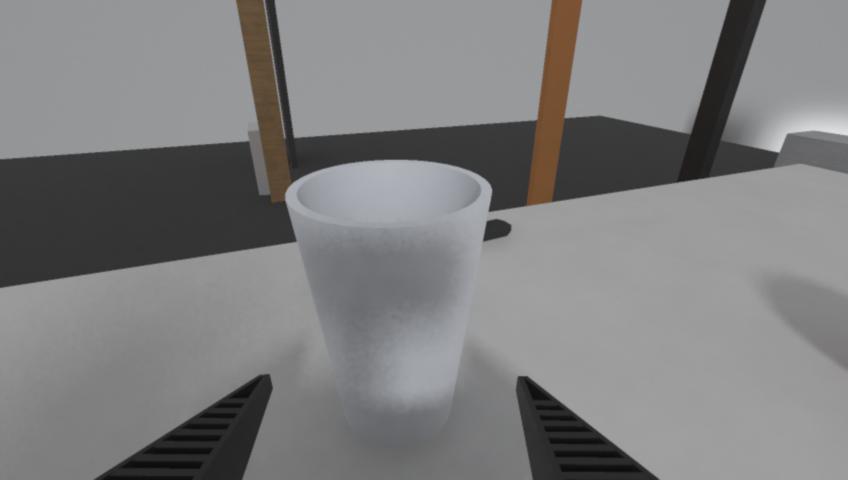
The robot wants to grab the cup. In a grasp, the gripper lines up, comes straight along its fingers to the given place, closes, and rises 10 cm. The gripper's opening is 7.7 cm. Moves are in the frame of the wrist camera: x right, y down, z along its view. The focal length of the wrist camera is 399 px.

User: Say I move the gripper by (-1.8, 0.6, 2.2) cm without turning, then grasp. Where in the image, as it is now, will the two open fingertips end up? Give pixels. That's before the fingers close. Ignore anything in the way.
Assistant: (246, 375) and (455, 376)

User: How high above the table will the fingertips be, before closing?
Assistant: 3.4 cm

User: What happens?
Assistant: A finger catches its edge, and pushes it aside.

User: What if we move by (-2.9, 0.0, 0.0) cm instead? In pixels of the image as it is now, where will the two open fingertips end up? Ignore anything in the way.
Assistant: (178, 381) and (422, 382)

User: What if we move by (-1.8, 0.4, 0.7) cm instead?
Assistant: (226, 387) and (458, 388)

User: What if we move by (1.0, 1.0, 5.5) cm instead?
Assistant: (338, 361) and (509, 362)

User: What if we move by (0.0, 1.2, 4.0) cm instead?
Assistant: (308, 374) and (494, 376)

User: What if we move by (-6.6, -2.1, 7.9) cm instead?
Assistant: (201, 285) and (352, 286)

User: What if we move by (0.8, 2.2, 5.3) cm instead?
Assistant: (335, 389) and (507, 390)
